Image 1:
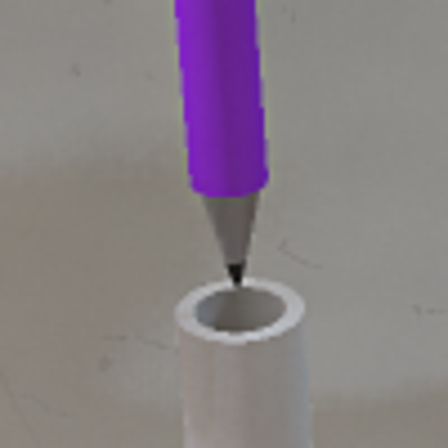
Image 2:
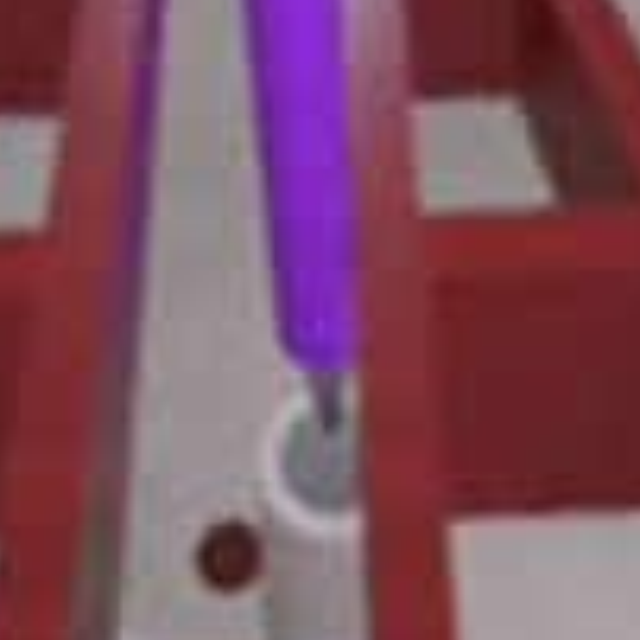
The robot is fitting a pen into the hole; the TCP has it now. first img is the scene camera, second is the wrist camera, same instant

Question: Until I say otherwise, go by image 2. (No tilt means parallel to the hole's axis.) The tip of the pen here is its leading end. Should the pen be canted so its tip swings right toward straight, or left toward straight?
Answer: Left

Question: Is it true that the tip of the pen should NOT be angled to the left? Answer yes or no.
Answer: no
